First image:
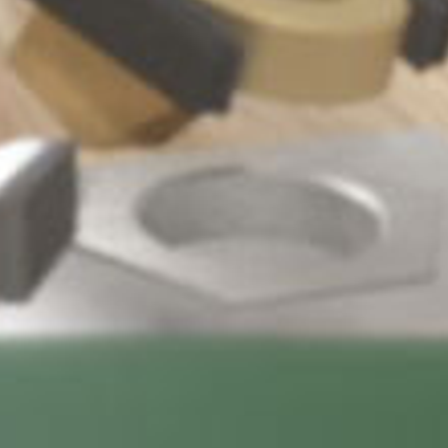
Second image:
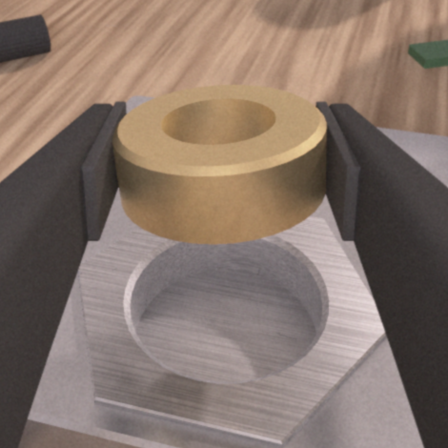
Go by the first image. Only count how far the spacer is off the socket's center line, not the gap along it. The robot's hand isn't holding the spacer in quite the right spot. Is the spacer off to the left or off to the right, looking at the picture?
It's off to the right.
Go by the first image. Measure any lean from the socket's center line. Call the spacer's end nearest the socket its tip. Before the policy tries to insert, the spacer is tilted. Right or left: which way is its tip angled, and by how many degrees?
Left, 9 degrees
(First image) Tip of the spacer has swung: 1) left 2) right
1
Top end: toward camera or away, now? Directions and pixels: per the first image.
toward
